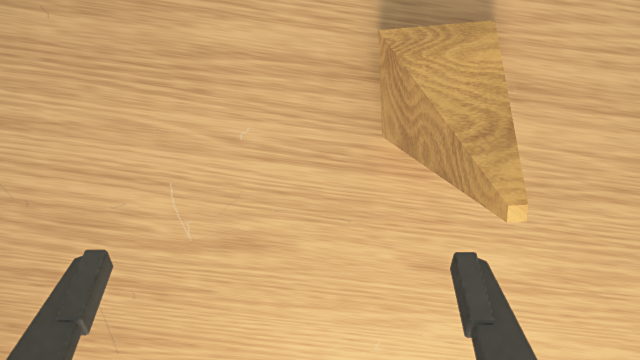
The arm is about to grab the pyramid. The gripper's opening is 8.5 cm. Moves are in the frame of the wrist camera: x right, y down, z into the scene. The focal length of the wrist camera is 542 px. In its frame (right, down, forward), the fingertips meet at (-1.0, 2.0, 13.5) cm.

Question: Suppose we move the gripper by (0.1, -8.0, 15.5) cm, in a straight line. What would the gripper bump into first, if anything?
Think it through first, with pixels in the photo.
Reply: Path of the gripper's tip: (281, 258) to (303, 67)
Height above the table: 14.0 cm to -3.4 cm
After 7.5 cm, a finger hits the pyramid at (432, 141).
Answer: The pyramid

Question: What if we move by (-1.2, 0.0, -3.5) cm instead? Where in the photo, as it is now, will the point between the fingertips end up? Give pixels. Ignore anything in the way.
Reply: (203, 285)

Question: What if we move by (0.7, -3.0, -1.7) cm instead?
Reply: (305, 133)

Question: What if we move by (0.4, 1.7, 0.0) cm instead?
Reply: (296, 328)

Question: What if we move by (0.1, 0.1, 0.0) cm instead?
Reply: (285, 262)

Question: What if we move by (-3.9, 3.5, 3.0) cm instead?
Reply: (159, 357)

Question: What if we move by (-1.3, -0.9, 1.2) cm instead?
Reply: (238, 220)

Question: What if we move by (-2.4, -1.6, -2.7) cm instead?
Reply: (152, 198)

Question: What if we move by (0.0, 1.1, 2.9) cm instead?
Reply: (288, 282)
